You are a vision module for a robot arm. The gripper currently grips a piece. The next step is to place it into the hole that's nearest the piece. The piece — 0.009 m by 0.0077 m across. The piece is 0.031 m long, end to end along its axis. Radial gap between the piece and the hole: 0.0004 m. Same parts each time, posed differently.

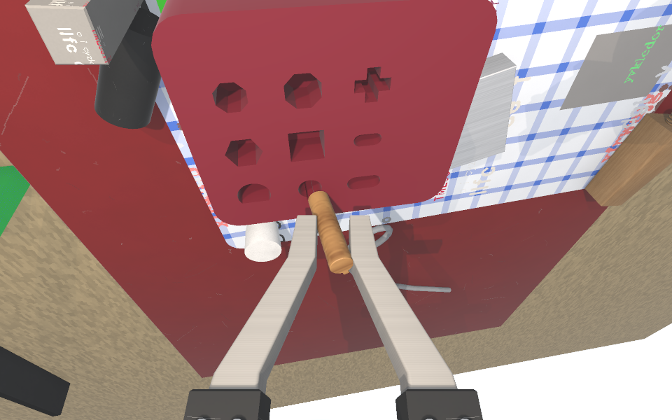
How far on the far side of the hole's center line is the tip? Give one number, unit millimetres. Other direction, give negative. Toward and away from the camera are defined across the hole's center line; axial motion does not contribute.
+5.0

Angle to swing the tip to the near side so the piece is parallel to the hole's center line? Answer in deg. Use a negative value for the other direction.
+3

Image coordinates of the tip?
[318, 198]

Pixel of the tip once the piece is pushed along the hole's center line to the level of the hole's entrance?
[317, 197]

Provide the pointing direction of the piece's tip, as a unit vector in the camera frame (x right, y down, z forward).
[-0.26, -0.69, 0.68]

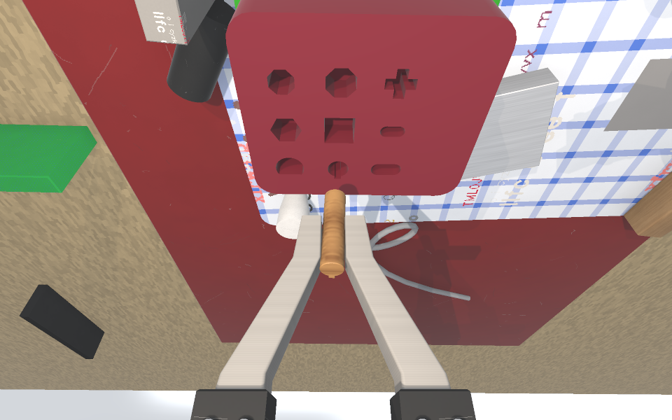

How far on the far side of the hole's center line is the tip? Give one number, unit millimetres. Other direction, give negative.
-3.9

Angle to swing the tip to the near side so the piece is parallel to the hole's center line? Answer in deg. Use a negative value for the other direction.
+1

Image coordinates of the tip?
[335, 196]

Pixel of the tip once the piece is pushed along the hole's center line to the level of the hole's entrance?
[335, 161]

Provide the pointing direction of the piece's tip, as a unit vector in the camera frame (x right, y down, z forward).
[0.04, -0.75, 0.66]
